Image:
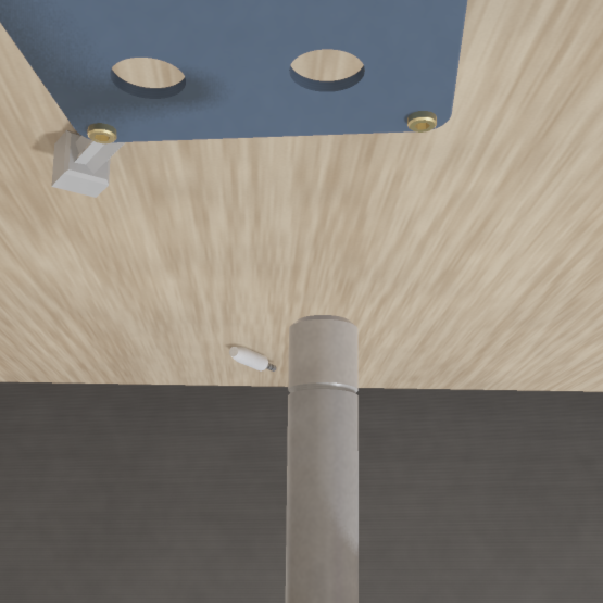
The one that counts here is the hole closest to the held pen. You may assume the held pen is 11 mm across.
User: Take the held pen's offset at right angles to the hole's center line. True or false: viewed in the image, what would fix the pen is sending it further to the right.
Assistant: True
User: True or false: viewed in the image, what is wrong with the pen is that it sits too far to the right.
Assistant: False
